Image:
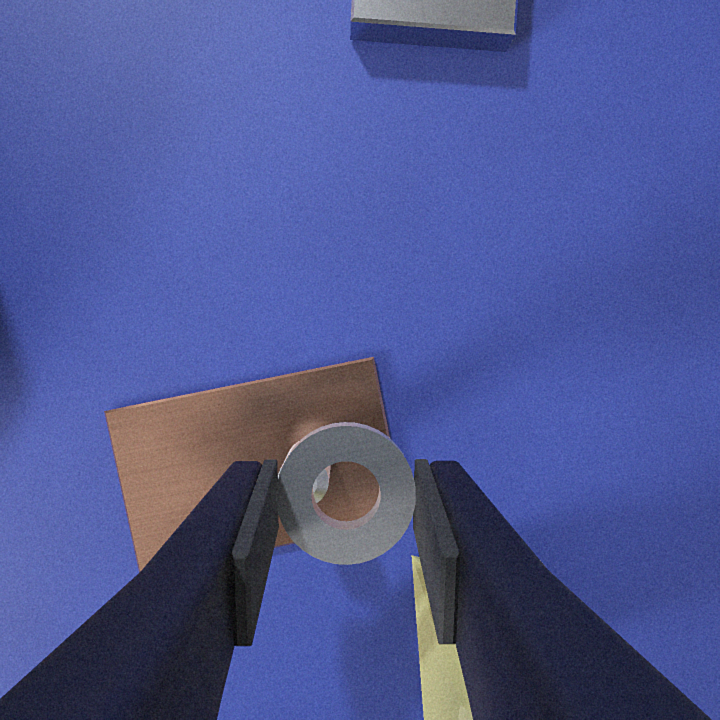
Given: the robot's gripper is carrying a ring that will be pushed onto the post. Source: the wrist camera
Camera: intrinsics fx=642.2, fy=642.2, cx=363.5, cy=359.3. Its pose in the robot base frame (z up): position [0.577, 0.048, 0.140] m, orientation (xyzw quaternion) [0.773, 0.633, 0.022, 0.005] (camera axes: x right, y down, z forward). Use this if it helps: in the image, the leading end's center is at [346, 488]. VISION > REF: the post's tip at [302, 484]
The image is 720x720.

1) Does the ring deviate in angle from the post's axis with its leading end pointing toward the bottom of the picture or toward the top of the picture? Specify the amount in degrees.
0°
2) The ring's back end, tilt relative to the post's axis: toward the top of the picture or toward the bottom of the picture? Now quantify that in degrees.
0°
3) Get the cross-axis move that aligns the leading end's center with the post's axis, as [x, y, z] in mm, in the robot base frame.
[-0.6, -7.8, 0.0]
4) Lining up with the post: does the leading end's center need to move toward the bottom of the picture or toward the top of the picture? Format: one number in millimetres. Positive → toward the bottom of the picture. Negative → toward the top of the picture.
+1
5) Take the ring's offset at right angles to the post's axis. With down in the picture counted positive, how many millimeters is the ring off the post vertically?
-1 mm
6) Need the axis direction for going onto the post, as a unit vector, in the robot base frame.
[0.00, 0.00, -1.00]
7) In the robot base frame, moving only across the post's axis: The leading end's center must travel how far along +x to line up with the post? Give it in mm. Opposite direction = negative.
-1
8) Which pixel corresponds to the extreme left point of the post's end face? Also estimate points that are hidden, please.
[287, 484]
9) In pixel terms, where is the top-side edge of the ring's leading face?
[346, 422]
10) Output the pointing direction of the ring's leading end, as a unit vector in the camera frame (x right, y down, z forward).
[-0.03, -0.04, 1.00]
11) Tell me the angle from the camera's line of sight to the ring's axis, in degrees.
13°
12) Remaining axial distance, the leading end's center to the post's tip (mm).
Hard to tell from nearly end-on: about 6 to 18 mm. A look from the side would help.
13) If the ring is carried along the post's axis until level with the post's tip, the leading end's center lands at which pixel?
[346, 478]
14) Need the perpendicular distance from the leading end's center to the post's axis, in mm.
8 mm
